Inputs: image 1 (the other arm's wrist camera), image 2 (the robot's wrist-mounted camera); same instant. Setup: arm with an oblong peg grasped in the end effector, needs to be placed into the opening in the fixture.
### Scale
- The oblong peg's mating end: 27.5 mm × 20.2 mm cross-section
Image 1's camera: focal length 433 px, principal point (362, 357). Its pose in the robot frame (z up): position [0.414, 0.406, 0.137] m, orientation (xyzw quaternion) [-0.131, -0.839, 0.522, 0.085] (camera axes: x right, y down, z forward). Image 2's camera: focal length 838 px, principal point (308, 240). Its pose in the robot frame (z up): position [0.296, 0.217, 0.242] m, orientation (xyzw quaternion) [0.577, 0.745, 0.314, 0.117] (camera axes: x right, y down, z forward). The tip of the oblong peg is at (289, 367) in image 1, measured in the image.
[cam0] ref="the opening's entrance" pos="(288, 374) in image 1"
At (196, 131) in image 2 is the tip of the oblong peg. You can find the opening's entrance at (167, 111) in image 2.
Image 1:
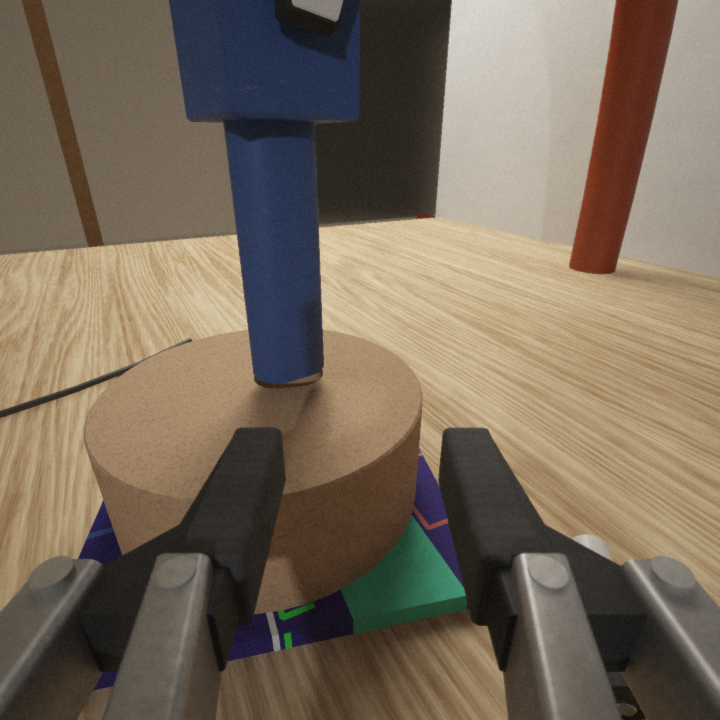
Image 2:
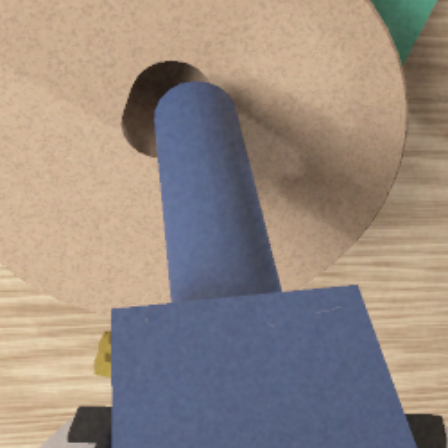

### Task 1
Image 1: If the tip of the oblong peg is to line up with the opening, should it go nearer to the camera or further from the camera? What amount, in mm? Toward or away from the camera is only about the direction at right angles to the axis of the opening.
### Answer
7.0 mm further

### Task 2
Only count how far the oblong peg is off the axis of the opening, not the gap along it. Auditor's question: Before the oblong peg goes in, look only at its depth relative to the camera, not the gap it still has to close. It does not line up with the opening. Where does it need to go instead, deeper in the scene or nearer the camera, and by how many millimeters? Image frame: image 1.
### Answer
Deeper in the scene, 7.0 mm

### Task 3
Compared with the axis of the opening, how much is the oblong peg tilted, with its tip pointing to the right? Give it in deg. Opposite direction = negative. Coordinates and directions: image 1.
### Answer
0

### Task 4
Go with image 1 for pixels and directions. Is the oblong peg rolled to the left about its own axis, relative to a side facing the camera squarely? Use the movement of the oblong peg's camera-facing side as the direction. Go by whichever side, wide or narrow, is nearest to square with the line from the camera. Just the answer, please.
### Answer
No

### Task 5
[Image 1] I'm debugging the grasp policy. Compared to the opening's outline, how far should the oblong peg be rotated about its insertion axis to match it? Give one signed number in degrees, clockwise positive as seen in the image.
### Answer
22°

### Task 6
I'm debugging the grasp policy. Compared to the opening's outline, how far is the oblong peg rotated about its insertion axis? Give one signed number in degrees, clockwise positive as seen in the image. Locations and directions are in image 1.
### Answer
-22°
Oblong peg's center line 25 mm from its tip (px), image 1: (284, 306)
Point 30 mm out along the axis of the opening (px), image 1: (283, 304)
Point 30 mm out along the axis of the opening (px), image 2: (175, 176)
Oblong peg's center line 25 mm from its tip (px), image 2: (206, 187)
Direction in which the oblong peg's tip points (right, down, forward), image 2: [-0.19, -0.60, 0.78]
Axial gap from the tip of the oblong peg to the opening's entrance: 6.7 mm
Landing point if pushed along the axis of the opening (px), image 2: (194, 118)
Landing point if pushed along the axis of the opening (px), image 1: (290, 383)
